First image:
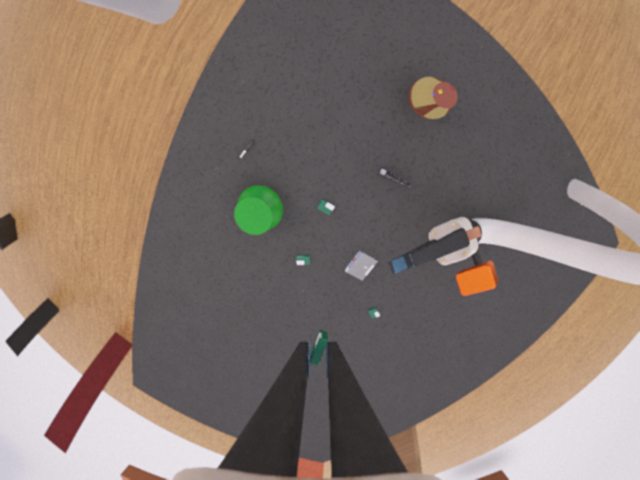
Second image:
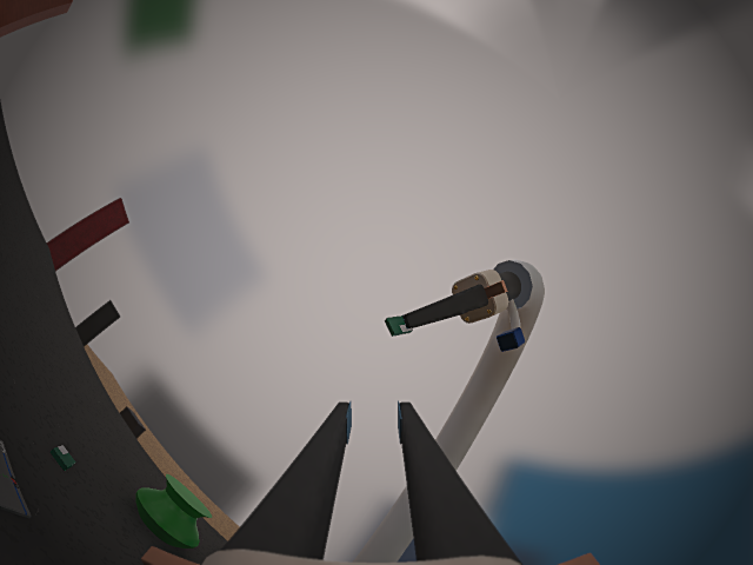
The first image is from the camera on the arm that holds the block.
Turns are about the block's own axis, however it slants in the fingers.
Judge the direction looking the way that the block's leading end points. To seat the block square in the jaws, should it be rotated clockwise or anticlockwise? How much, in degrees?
anticlockwise, 20°
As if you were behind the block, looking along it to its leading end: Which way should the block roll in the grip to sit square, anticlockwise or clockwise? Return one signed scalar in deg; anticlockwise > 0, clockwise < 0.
20
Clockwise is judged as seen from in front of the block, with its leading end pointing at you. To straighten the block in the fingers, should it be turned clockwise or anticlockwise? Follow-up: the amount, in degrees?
clockwise, 20°
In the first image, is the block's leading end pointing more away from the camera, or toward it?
away
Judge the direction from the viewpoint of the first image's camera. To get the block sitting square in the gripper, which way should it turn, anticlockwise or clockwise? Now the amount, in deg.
anticlockwise, 20°
